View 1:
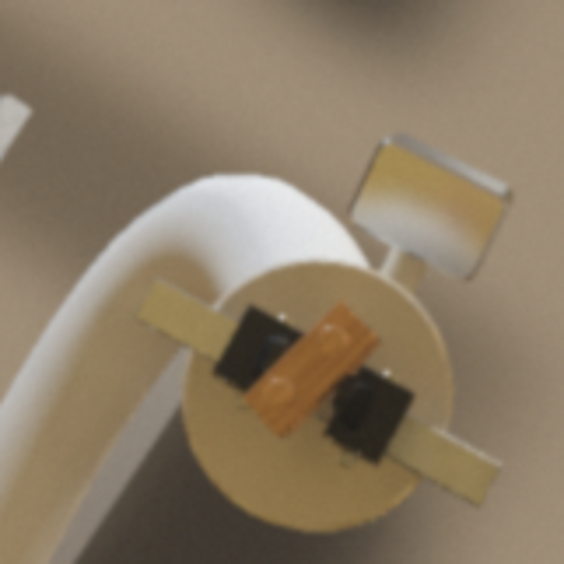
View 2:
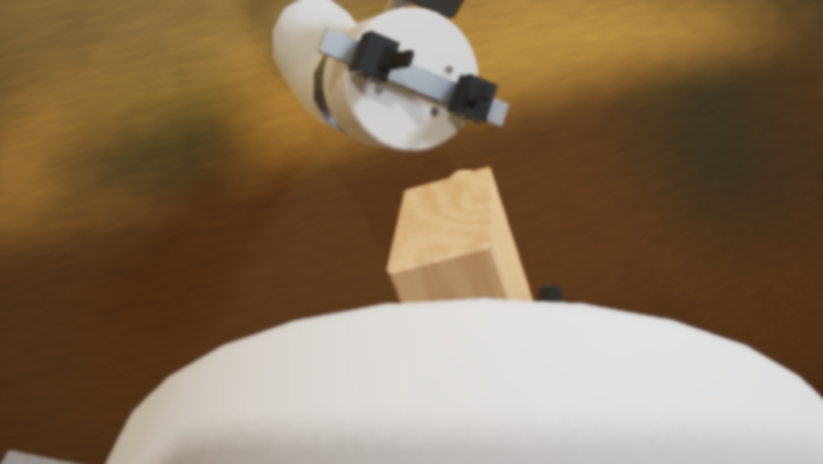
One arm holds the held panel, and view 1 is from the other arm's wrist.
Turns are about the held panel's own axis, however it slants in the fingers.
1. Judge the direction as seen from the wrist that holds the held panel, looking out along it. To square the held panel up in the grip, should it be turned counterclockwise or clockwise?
clockwise
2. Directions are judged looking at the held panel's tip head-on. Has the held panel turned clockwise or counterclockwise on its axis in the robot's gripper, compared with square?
clockwise
